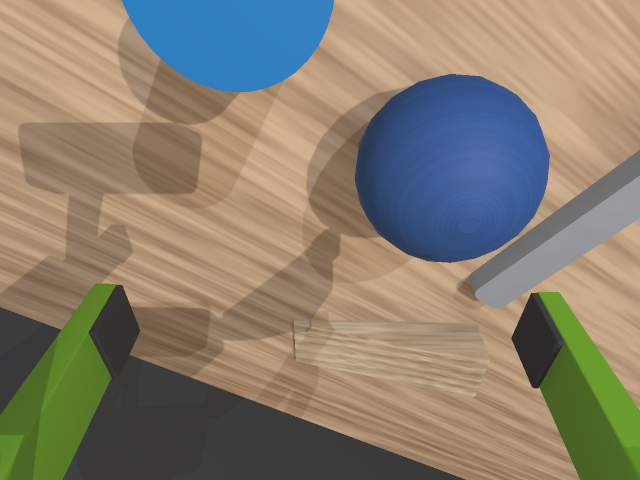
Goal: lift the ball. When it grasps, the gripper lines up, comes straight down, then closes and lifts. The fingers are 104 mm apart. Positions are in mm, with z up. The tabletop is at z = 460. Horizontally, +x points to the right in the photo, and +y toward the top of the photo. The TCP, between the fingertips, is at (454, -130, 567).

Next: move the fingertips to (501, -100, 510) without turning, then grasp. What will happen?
It slips out of the fingers as they lift.

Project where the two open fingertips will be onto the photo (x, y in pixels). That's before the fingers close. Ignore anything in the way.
(311, 123) and (628, 127)

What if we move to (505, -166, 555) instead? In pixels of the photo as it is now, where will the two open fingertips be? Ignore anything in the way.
(321, 359) and (627, 366)

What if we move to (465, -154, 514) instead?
(224, 254) and (482, 259)

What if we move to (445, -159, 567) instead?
(129, 371) and (463, 378)
